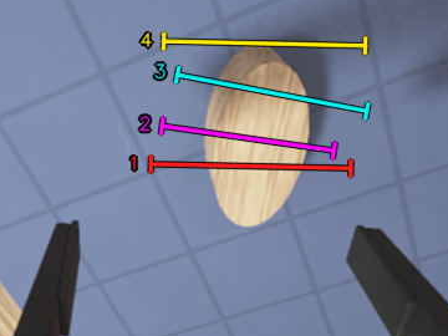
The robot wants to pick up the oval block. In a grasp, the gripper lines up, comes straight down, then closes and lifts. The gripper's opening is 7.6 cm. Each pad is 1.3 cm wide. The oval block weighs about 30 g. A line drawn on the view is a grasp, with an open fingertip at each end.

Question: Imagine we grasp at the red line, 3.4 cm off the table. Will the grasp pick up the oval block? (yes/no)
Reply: no
